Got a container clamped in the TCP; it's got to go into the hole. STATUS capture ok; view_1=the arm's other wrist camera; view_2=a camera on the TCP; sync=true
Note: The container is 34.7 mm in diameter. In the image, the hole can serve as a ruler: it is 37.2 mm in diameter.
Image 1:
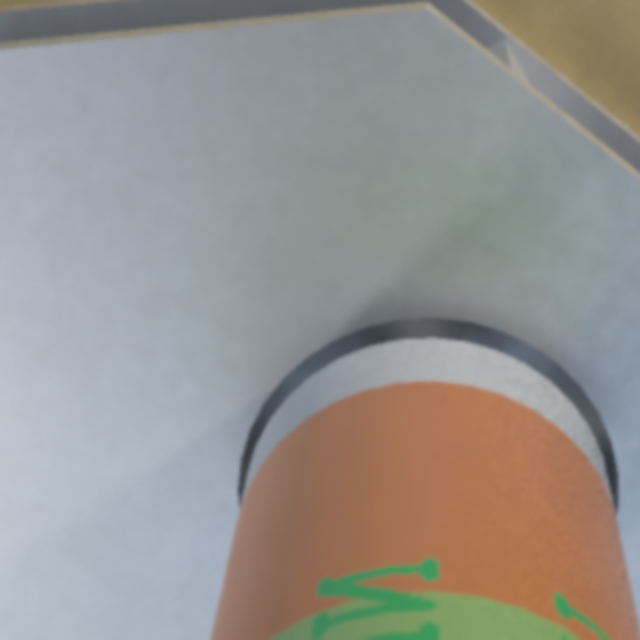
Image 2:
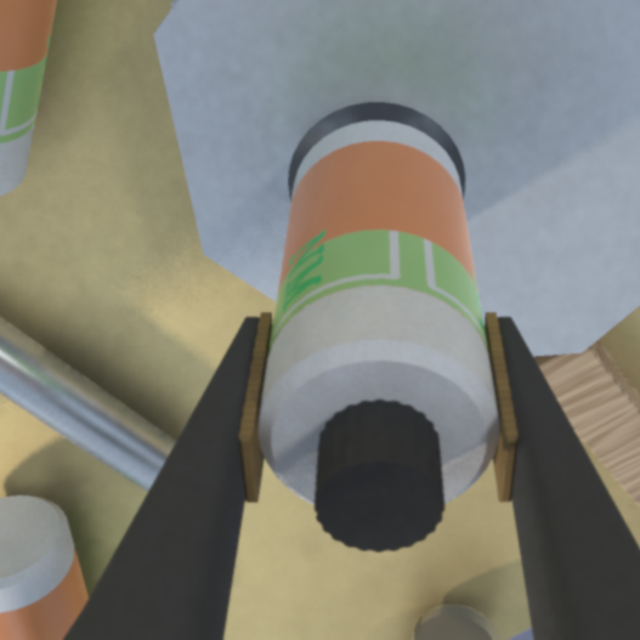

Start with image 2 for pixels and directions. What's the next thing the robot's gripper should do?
Move the container 0.9 mm toward the camera. Then push it straight in.
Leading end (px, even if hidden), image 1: (427, 497)
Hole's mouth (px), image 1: (428, 495)
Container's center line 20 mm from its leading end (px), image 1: (426, 615)
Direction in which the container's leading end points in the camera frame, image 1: [0.00, -0.24, 0.97]
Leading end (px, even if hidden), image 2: (377, 194)
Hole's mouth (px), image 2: (376, 185)
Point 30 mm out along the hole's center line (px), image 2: (376, 262)
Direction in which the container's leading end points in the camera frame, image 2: [-0.01, -0.57, 0.82]
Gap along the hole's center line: 2.0 mm
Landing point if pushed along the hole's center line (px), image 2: (377, 189)
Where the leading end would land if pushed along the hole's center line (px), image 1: (427, 487)
